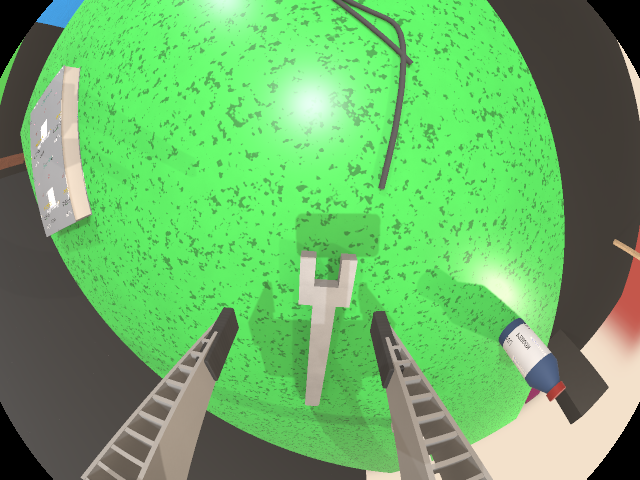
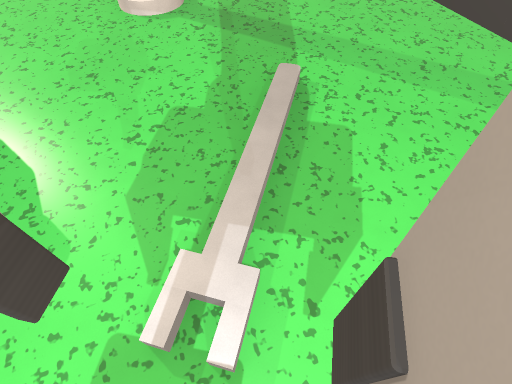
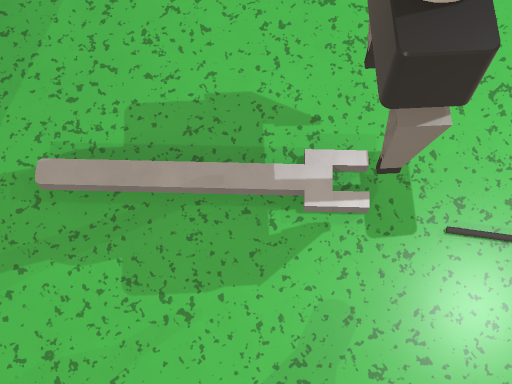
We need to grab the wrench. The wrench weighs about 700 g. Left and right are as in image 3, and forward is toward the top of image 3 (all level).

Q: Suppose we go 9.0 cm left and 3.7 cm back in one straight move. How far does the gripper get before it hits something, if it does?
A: All the way
